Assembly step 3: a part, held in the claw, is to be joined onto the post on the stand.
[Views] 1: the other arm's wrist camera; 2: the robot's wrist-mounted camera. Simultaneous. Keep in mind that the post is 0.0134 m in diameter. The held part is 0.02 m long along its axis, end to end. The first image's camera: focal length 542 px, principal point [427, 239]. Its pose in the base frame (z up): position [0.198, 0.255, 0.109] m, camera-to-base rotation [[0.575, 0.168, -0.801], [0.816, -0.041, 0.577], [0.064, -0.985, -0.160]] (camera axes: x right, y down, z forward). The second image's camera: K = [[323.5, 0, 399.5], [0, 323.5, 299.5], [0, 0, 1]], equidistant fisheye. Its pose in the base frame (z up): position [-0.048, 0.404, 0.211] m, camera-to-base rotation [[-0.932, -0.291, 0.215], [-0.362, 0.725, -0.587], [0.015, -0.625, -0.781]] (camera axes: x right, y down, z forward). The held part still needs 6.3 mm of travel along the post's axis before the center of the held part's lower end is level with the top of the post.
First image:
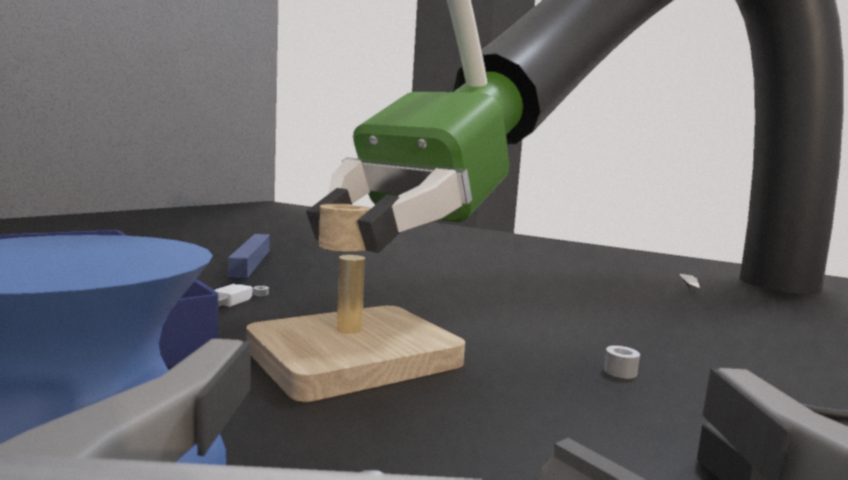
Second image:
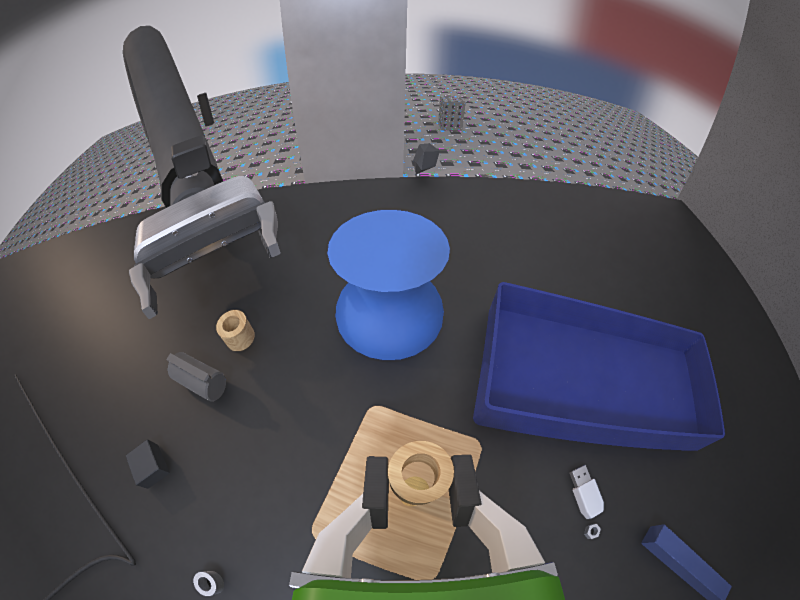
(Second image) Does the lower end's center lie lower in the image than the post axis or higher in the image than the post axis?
higher
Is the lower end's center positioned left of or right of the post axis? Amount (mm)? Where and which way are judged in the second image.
right, 0.9 mm
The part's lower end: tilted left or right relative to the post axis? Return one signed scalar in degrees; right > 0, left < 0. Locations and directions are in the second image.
0.0
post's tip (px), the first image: [352, 257]
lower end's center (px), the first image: [344, 246]
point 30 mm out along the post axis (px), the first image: [354, 200]
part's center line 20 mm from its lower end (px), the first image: [346, 208]
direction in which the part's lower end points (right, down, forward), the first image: [-0.06, 0.99, 0.16]
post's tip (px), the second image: [415, 489]
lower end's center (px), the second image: [417, 477]
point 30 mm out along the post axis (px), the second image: [419, 483]
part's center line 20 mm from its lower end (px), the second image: [421, 471]
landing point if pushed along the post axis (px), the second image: [416, 479]
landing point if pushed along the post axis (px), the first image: [344, 258]
